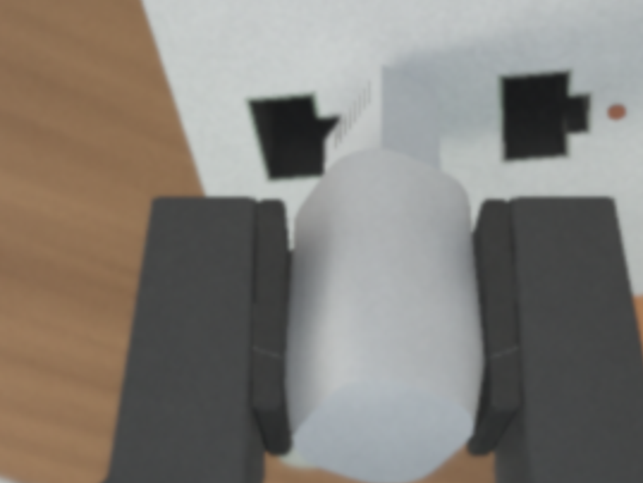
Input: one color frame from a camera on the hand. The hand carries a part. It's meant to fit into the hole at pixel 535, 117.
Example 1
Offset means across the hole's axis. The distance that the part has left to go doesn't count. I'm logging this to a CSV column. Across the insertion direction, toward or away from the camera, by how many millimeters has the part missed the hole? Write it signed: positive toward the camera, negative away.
3
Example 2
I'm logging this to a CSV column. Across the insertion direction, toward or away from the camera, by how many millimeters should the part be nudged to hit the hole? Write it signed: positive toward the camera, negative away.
-3
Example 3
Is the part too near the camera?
Yes
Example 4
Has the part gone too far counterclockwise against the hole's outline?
No
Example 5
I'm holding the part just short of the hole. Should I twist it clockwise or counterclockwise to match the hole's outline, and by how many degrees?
Counterclockwise, 37 degrees.
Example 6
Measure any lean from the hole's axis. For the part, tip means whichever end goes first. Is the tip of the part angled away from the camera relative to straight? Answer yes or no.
yes
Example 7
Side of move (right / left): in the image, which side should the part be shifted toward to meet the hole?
Right
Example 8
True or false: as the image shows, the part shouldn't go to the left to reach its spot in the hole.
True
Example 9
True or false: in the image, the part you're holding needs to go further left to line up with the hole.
False
